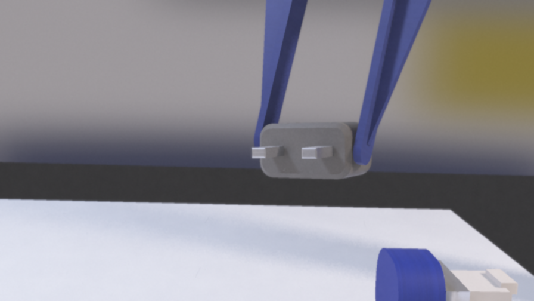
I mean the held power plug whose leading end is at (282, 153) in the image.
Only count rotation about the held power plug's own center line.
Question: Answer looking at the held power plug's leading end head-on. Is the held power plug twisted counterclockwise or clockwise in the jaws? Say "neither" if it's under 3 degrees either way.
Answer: counterclockwise

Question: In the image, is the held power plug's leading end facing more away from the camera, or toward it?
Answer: toward

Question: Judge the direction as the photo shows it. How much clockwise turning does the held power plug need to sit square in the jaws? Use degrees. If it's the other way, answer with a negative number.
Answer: 6

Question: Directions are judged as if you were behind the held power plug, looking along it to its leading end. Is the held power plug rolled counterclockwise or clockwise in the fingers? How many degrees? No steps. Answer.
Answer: clockwise, 6 degrees

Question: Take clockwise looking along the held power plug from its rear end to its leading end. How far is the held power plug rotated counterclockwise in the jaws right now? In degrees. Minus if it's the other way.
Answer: -6
